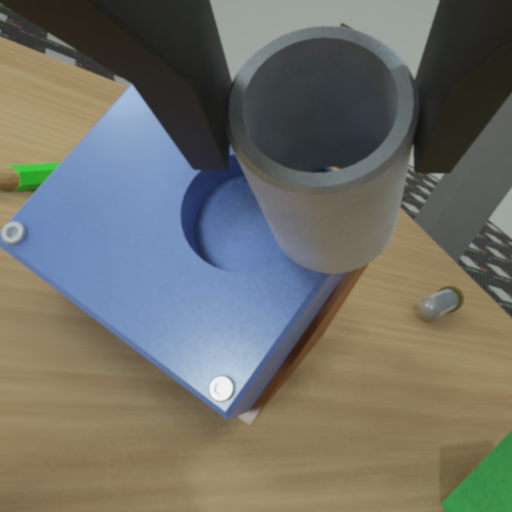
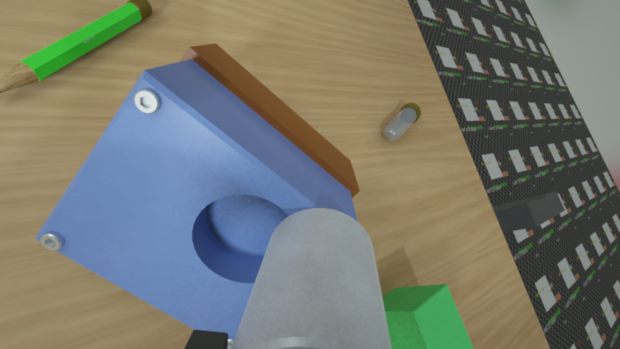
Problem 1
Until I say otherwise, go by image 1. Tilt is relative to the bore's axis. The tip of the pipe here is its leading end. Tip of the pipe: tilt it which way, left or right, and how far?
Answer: 4° to the left
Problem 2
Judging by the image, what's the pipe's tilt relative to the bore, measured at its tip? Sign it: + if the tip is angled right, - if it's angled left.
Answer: 4°
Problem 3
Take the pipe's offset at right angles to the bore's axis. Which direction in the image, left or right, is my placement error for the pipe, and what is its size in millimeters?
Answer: Right, 24.2 mm
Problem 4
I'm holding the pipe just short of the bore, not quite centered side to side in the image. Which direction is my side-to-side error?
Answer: Rightward.
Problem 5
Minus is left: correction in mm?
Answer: -24.2 mm
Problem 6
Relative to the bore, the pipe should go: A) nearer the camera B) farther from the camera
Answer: B
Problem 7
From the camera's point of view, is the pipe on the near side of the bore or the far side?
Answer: The near side.
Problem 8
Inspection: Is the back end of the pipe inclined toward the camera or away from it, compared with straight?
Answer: The back end is inclined 3° away from the camera.
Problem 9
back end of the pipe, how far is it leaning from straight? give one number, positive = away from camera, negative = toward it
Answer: +3°
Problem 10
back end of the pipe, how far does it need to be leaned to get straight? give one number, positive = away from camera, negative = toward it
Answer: -3°
